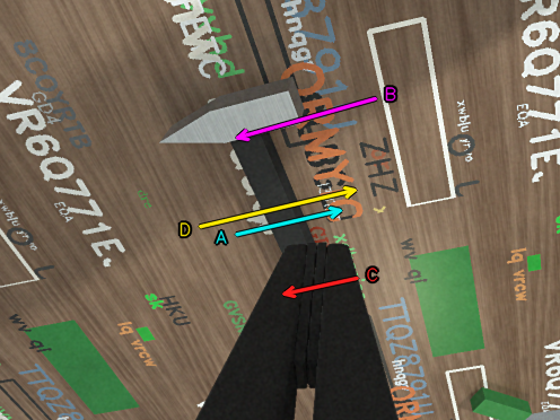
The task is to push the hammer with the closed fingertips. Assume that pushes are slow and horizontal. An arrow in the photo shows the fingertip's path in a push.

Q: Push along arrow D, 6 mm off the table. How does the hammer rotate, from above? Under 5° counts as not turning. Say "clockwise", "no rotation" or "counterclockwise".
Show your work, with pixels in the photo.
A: The push goes from [200, 226] to [354, 190].
In the photo, it goes mostly right.
The center of mass is at [249, 129].
The push's line passes below the center of mass.
Pushing right, below the center of mass, turns it counterclockwise.
Answer: counterclockwise
